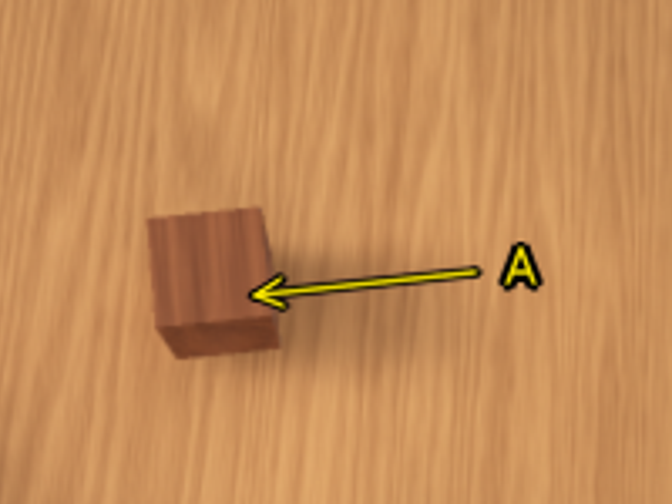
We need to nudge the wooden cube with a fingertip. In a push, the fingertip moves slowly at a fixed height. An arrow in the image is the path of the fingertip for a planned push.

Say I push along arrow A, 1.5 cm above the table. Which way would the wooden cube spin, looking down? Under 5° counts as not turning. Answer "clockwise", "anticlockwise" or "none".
clockwise

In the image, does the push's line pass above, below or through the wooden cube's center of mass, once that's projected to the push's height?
Below it

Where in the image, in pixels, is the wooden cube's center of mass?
(216, 286)

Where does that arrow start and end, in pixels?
From (476, 272) to (255, 295)
